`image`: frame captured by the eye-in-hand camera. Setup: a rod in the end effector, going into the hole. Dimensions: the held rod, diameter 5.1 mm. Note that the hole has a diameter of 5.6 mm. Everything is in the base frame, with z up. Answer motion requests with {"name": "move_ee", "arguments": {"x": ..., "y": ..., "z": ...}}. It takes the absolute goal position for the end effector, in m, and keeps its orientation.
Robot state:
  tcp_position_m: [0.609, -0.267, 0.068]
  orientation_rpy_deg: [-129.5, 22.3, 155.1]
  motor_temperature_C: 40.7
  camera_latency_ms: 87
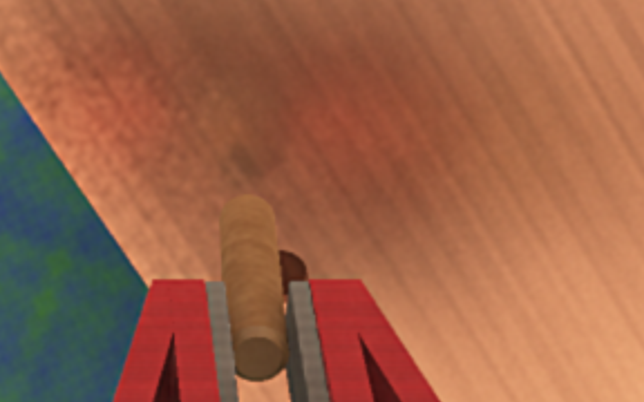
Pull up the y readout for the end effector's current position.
-0.267
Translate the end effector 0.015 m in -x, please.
{"name": "move_ee", "arguments": {"x": 0.594, "y": -0.267, "z": 0.068}}
